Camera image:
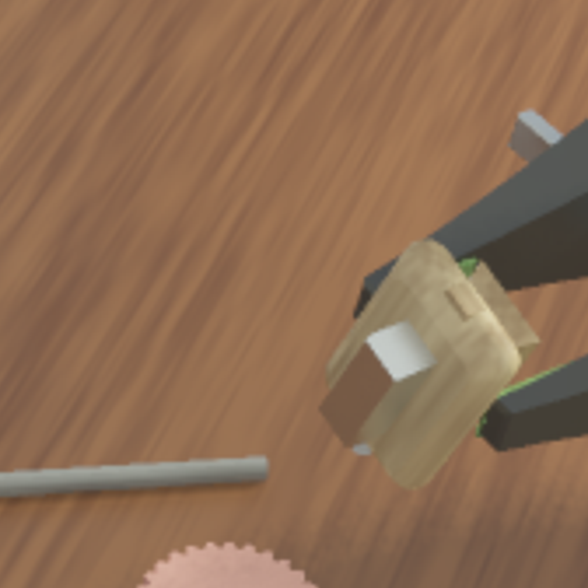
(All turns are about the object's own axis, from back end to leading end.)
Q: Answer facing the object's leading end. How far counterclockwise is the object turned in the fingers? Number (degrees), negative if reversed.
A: -16
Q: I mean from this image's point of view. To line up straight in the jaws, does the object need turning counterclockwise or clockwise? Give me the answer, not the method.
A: counterclockwise
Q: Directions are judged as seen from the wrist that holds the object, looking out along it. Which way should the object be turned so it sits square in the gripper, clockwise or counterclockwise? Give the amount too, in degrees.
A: 16° clockwise
